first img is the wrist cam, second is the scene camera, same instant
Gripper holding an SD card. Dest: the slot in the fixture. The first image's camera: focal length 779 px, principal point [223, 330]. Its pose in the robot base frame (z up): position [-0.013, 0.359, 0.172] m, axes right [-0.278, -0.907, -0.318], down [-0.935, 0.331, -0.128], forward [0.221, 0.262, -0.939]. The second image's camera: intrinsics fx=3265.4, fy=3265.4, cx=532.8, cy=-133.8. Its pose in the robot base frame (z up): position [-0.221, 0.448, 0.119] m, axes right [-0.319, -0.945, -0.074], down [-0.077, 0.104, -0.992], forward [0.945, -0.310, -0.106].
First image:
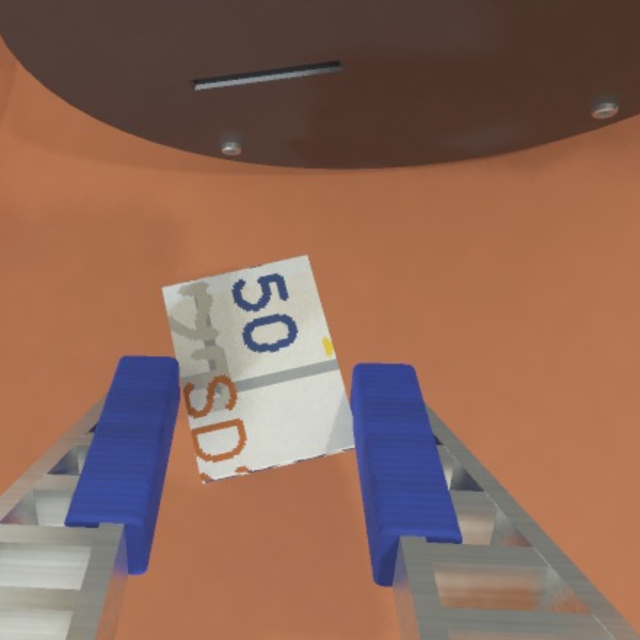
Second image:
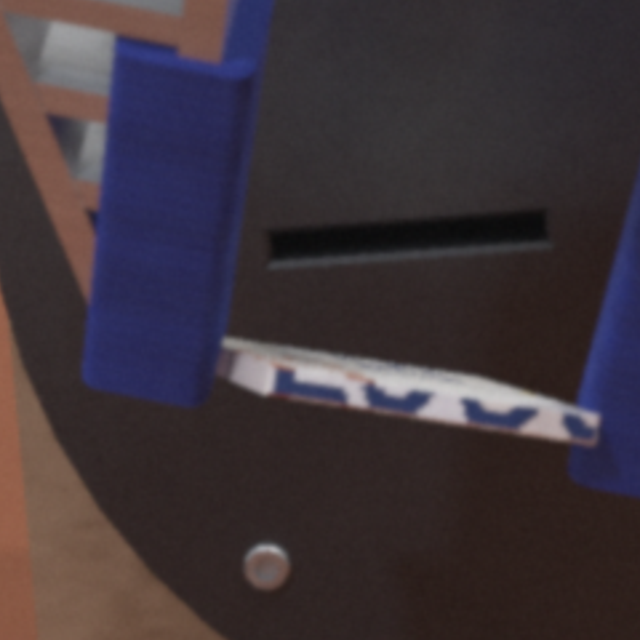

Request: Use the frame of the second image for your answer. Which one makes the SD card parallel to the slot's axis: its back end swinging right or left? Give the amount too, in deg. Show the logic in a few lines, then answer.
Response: Leading end at [330, 368]
30 mm back along its center line: [427, 402]
If it were straight, that would be at [307, 479]
The difference has a component of 119.5 px right
At about 14.38 px/mm, that's 119.5 / 14.38 = 8.3 mm
Its back end leans asin(8.3 / 30) = 16° that way, so its leading end points left
Final answer: left, 16°
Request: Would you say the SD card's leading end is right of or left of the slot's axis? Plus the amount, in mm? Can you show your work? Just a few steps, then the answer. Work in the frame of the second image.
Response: Leading end at [330, 368], slot at [408, 238]
Gap along the axis ≈ 31.8 mm
Pushed straight in, it lands at [350, 275]
Its miss has a component of 58.5 px left
Scale that way ≈ 11.35 px/mm
Offset = 58.5 / 11.35 = 5.2 mm
Final answer: left, 5.2 mm
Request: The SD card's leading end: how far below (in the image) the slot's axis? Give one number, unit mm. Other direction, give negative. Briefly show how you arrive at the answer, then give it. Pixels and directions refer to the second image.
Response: Leading end at [330, 368], slot at [408, 238]
Gap along the axis ≈ 31.8 mm
Pushed straight in, it lands at [350, 275]
Its miss has a component of 36.5 px down in the image
Scale that way ≈ 11.14 px/mm
Offset = 36.5 / 11.14 = 3.3 mm
Final answer: +3.3
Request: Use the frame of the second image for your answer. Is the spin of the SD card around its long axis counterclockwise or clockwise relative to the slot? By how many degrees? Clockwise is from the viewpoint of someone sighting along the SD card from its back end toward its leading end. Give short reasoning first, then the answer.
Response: Across its leading end, its midline runs from [328, 381] to [333, 354]
Matched to the slot, that would run from [332, 381] to [329, 354]
So it's rolled about 16° clockwise
Final answer: clockwise, 16°
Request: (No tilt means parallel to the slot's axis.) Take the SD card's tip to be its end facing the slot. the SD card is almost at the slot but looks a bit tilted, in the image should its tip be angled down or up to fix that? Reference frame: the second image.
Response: its tip should be angled up.
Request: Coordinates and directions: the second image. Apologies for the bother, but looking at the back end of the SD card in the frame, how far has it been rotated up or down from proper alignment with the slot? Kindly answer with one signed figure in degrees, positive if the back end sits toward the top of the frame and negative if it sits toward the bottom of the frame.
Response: +10°
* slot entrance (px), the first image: [264, 75]
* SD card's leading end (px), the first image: [234, 273]
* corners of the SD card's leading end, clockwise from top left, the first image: [161, 286], [307, 254], [306, 259], [163, 292]
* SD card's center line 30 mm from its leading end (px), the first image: [277, 451]
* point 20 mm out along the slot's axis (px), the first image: [262, 195]
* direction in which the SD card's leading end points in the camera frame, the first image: [-0.21, -0.91, 0.35]
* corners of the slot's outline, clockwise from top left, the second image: [268, 234], [545, 214], [548, 242], [271, 263]
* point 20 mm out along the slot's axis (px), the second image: [401, 291]
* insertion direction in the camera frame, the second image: [-0.01, -0.11, 0.99]
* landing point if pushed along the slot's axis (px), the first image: [238, 87]
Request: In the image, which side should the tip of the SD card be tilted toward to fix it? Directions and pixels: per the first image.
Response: Right
